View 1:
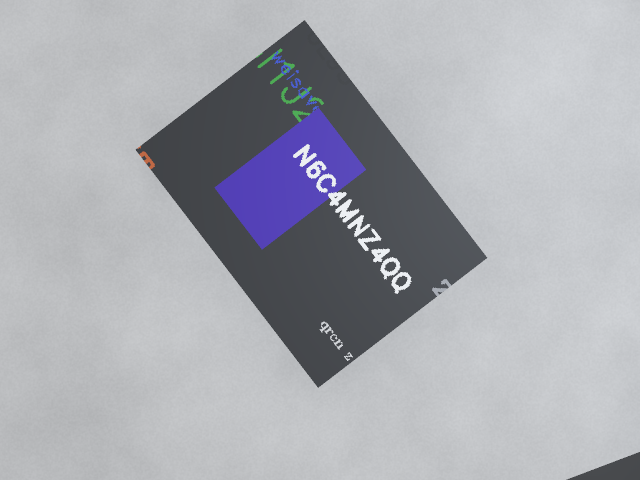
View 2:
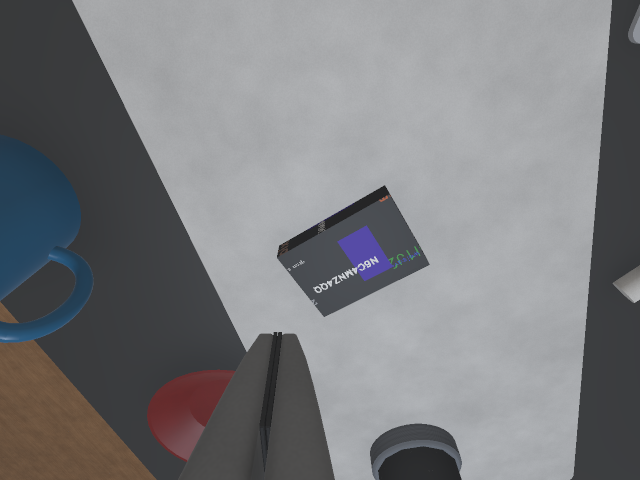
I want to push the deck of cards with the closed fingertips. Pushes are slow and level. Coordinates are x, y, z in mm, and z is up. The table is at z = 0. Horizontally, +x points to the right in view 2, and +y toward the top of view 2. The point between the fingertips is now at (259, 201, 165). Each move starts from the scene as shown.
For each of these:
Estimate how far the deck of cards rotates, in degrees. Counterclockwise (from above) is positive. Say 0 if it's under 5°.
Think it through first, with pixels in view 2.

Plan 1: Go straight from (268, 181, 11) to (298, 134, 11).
Center of mass: (352, 254)
Path: (315, 202) to (357, 263)
The line of the push goes through the center of mass.
That leaves almost no lever to turn it.
Answer: 0

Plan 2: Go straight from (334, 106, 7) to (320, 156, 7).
Center of mass: (352, 254)
Path: (401, 292) to (390, 233)
Looking along the push, its line passes 29 mm right of the center of mass.
Pushing on the right turns it counterclockwise.
Answer: 39
